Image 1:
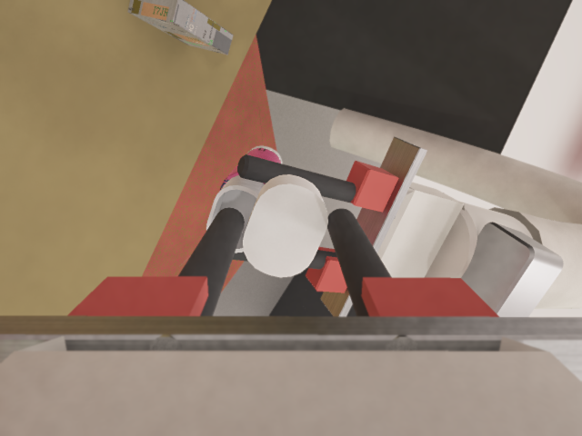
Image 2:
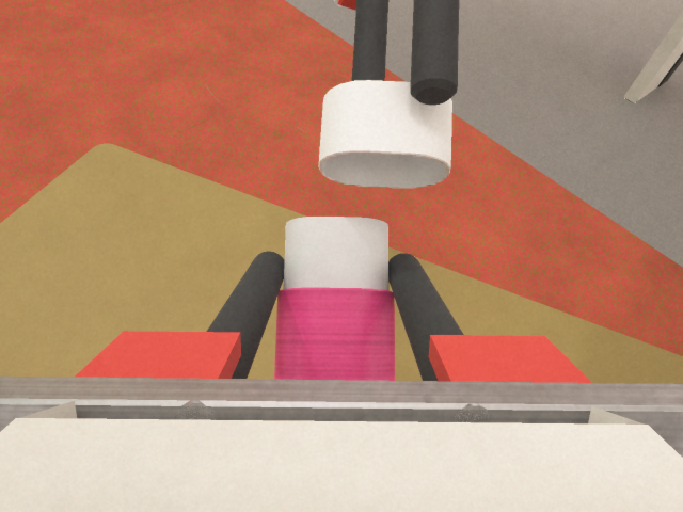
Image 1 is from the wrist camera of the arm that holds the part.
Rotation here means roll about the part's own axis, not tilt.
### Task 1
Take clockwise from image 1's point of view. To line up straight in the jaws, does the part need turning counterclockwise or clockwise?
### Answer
counterclockwise
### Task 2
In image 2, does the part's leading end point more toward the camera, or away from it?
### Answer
toward
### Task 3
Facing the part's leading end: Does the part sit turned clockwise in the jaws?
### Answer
no
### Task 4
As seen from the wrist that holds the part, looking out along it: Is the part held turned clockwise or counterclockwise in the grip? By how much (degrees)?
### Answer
clockwise, 21.5°
